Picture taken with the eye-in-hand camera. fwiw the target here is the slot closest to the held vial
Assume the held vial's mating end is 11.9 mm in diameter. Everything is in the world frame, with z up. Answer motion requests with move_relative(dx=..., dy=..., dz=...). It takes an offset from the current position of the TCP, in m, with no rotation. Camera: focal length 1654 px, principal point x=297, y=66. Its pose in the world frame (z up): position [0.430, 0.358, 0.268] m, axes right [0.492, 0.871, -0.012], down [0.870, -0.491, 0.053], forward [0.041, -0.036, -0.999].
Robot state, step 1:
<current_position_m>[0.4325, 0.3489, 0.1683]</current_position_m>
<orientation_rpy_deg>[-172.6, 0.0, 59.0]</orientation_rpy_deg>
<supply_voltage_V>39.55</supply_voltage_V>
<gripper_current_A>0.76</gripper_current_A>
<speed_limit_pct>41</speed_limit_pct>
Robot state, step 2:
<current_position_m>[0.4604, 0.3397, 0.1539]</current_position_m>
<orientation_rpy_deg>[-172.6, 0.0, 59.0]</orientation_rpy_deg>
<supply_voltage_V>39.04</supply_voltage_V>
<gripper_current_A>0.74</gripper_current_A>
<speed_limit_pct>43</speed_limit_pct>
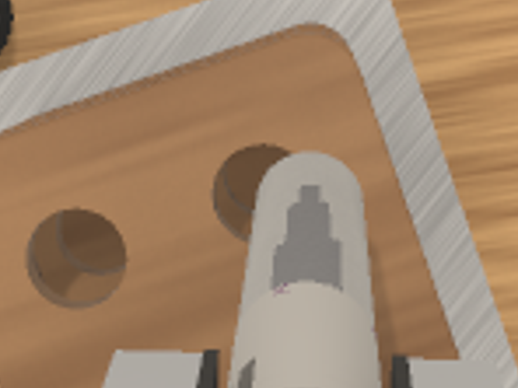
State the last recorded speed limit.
43%

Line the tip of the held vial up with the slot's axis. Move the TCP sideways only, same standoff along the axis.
move_relative(dx=-0.0011, dy=-0.0062, dz=0.0000)

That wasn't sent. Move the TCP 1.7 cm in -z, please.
move_relative(dx=0.0000, dy=0.0000, dz=-0.0170)
